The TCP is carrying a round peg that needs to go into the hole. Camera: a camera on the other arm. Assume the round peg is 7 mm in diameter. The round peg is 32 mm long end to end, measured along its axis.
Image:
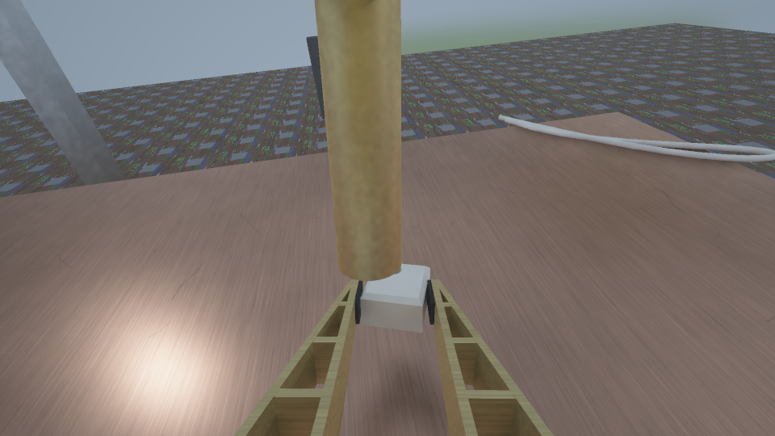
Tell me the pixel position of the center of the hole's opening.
(392, 269)
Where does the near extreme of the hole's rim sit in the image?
(392, 274)
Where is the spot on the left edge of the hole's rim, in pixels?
(383, 269)
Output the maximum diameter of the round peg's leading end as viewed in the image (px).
63 px
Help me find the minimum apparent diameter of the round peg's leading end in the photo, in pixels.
33 px
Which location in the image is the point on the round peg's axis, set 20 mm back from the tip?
(361, 65)
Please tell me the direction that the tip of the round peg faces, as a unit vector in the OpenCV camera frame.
[0.01, 0.91, 0.41]
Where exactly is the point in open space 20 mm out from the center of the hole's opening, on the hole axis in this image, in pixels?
(392, 231)
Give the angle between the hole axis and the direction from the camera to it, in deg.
57.6°
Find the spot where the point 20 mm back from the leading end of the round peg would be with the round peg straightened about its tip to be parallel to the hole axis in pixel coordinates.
(361, 65)
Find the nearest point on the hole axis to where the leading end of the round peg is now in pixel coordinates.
(390, 121)
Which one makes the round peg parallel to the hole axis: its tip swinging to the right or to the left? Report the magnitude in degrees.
0.0°
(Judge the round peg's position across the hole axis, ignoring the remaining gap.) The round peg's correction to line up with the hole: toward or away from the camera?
Away
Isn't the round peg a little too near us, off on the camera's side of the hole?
Yes
